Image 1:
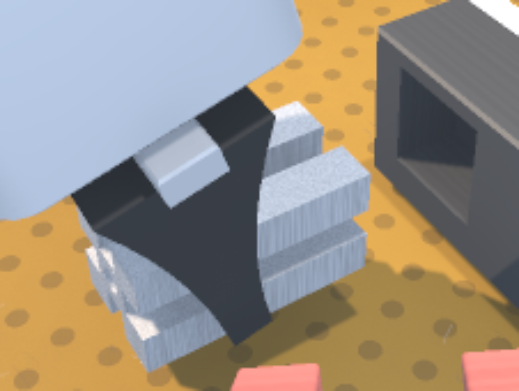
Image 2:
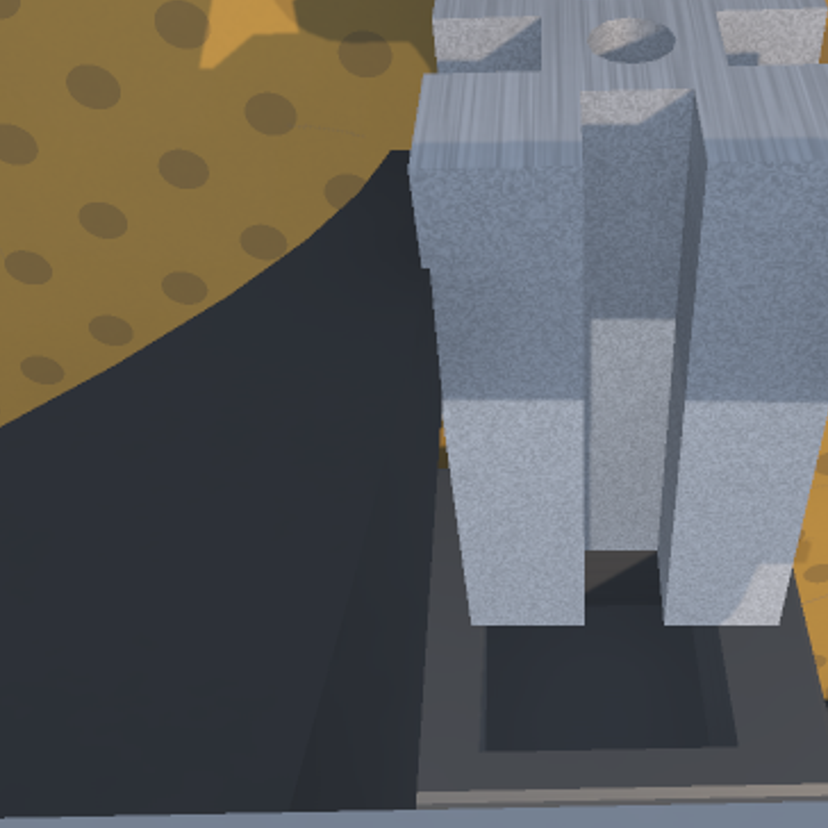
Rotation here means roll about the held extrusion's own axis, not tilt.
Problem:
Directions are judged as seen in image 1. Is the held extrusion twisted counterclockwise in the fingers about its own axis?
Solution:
no
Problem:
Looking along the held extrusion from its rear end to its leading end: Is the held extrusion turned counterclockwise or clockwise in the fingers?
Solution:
clockwise
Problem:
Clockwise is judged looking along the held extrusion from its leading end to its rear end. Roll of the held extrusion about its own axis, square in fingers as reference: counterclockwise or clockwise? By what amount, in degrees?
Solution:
2° counterclockwise
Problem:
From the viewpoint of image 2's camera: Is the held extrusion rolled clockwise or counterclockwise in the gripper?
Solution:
clockwise
